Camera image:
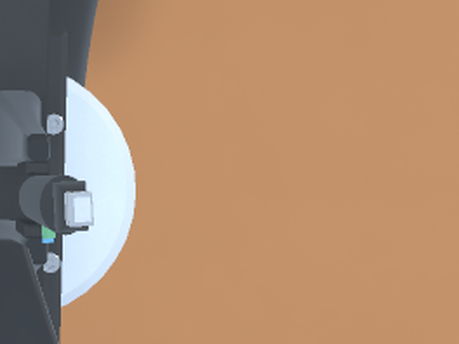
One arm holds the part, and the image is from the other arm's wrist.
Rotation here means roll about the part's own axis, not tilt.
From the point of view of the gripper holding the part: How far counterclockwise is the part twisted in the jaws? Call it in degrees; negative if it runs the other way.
-4.7
